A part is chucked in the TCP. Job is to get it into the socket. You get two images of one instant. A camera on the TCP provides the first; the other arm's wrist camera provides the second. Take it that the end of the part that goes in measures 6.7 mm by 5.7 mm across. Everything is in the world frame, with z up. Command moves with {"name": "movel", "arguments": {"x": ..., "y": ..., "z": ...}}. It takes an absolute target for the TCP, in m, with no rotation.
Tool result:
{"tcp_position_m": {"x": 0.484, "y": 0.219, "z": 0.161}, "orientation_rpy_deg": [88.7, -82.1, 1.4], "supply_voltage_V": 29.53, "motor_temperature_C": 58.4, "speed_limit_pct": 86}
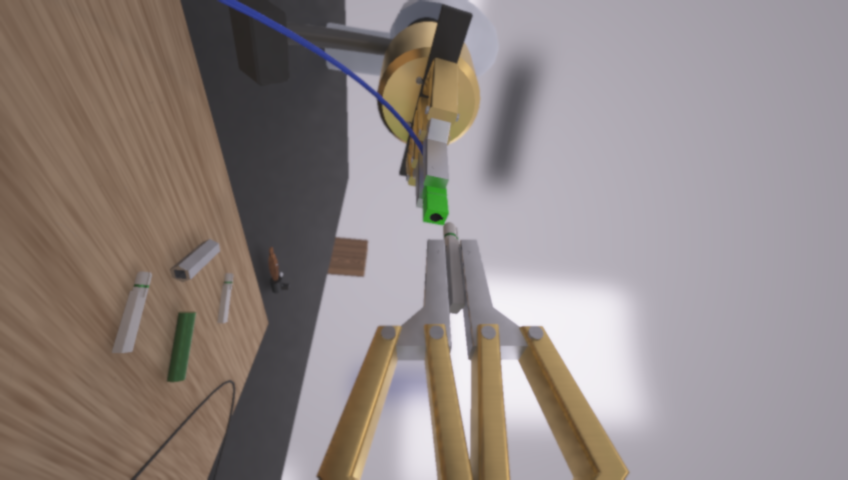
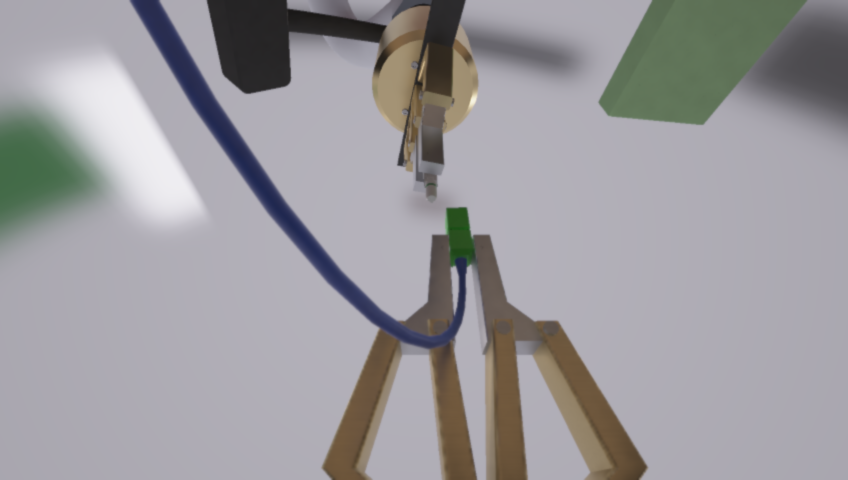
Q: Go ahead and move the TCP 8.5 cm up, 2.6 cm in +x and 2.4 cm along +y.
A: {"name": "movel", "arguments": {"x": 0.510, "y": 0.243, "z": 0.246}}
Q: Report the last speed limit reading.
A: 86%
